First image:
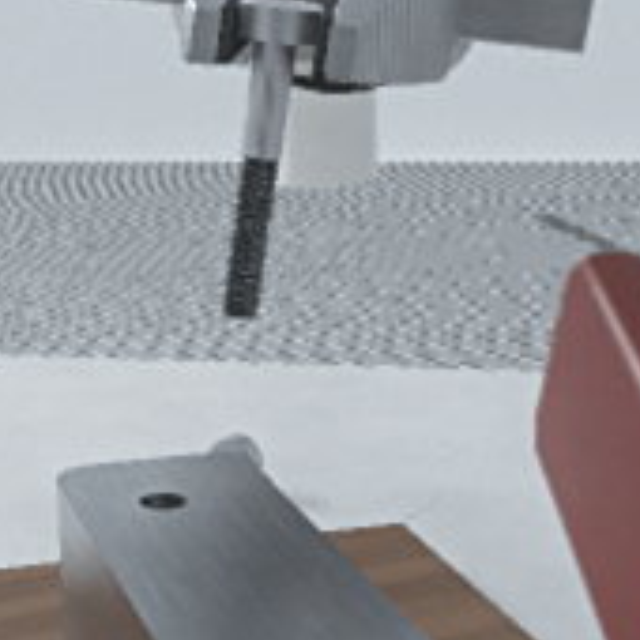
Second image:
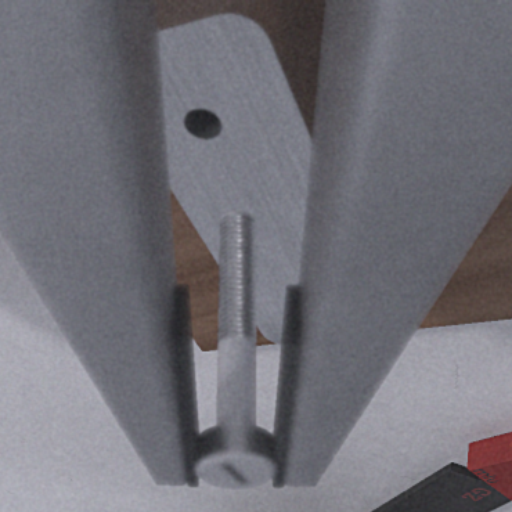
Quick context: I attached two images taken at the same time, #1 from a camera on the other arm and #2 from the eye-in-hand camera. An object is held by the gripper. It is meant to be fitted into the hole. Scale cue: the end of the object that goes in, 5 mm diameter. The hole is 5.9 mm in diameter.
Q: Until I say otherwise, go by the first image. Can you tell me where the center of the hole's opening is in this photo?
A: (163, 501)
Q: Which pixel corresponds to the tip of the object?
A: (237, 315)
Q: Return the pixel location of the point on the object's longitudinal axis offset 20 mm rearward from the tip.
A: (260, 150)
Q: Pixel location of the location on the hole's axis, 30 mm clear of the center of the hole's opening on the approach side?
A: (157, 259)
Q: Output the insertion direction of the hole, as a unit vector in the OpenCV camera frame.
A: [0.04, 0.96, 0.28]
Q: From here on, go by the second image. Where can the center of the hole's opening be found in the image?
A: (202, 124)
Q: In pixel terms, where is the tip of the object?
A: (238, 222)
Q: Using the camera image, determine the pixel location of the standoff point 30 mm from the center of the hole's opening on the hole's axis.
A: (166, 290)
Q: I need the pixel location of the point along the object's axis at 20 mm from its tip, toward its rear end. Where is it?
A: (237, 350)
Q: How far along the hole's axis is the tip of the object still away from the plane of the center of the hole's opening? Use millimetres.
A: 21.9 mm
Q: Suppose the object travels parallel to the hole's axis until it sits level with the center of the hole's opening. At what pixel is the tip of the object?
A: (261, 99)
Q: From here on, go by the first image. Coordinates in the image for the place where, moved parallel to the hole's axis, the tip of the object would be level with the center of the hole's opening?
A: (239, 487)
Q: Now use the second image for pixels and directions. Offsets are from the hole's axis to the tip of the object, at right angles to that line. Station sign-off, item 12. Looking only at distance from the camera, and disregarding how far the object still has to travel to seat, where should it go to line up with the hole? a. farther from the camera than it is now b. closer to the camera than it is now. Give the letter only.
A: a
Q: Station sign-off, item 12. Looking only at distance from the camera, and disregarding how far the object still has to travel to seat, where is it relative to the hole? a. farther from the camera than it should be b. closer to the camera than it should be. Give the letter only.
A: b
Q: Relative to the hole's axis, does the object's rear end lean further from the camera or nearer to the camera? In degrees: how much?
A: 1.3° nearer
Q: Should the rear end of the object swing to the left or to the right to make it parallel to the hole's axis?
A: Left
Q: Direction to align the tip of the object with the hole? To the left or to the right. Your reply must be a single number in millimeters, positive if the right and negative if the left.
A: -7.6
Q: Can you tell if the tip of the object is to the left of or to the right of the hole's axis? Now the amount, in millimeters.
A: 7.6 mm right
